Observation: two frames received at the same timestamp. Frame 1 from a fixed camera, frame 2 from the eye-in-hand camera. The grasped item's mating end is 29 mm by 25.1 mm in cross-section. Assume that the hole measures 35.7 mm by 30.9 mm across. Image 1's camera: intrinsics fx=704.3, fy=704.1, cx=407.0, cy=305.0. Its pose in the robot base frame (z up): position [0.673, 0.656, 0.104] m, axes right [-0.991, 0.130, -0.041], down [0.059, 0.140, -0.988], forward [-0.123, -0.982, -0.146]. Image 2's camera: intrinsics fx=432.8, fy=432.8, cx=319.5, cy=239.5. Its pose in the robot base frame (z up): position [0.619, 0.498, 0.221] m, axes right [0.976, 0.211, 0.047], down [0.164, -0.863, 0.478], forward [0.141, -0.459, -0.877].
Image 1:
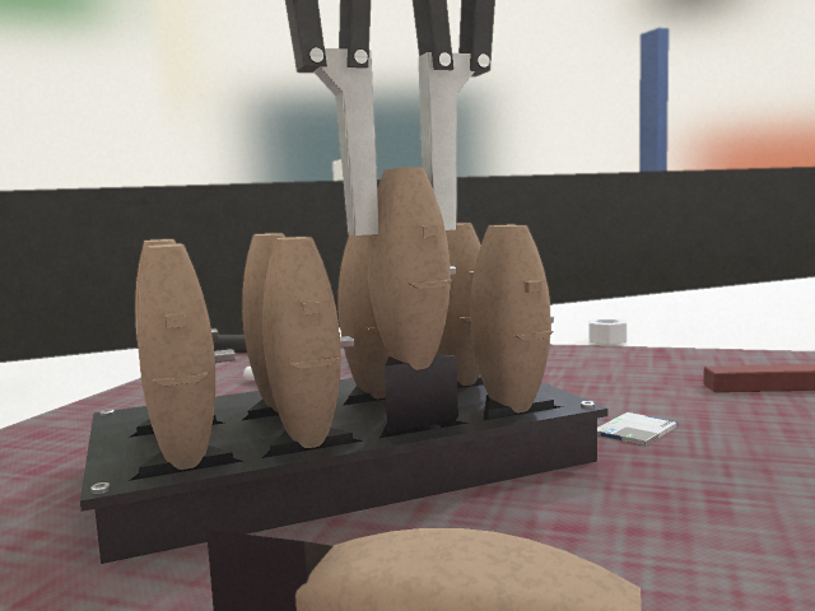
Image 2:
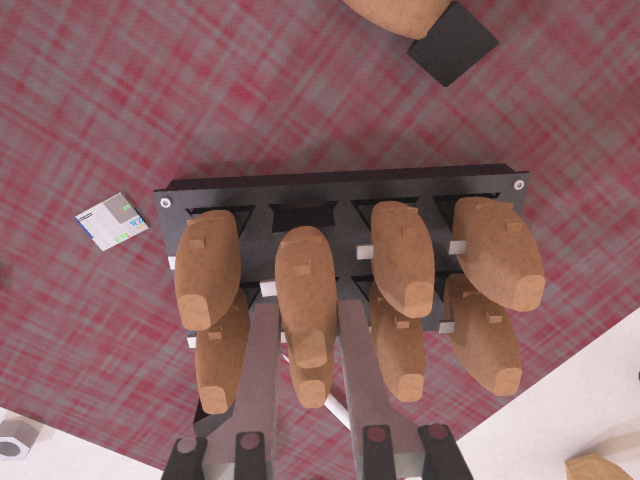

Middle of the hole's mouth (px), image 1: x=414, y=422
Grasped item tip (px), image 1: x=413, y=420
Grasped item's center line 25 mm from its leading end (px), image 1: x=411, y=355
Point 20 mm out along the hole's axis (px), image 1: x=412, y=370
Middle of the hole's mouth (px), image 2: x=304, y=221
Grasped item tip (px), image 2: x=304, y=221
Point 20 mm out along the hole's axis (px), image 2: x=304, y=239
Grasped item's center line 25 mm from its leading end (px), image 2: x=305, y=245
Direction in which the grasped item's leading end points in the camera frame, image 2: [-0.05, -0.48, 0.88]
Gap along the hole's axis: 0.8 mm
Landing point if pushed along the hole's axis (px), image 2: x=304, y=221
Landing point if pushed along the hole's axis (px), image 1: x=413, y=422

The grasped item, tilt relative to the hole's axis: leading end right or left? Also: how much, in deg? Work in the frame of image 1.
0°

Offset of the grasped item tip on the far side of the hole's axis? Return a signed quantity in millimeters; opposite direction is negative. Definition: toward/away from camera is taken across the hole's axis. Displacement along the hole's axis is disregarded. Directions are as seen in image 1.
0.1

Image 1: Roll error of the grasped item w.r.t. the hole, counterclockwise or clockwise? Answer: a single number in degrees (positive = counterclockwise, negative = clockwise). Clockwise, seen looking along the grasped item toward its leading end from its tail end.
4
